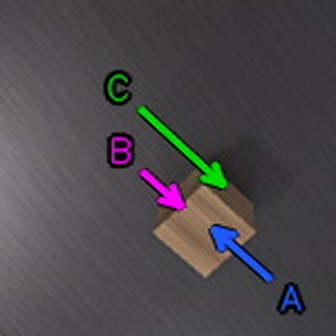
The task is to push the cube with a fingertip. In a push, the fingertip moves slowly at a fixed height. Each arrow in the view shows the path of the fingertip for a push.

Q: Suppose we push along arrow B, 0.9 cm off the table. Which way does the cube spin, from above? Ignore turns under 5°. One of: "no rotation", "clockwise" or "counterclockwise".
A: counterclockwise
